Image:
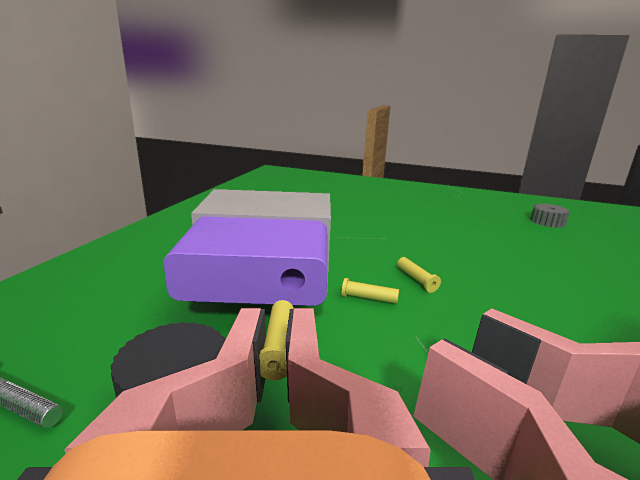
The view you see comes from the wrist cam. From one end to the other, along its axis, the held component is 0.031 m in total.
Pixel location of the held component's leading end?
[282, 309]
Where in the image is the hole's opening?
[292, 279]
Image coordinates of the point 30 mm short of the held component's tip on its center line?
[274, 362]
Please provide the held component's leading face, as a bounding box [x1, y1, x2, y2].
[271, 300, 293, 319]
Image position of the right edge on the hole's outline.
[304, 281]
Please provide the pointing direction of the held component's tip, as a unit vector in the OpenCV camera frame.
[0.00, -0.36, 0.93]
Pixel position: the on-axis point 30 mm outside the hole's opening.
[286, 318]
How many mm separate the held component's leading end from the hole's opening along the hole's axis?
28 mm
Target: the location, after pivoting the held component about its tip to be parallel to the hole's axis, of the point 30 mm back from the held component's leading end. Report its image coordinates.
[273, 364]
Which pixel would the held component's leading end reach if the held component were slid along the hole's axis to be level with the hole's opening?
[289, 274]
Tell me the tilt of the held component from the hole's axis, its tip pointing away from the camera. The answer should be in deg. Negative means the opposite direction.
2
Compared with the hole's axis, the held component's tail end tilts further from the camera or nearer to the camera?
nearer
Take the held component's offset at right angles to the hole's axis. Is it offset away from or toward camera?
Toward
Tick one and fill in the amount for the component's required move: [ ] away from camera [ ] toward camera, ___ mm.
Away from camera, 2 mm
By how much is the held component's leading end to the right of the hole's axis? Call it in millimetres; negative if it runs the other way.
-2
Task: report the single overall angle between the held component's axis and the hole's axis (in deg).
2°
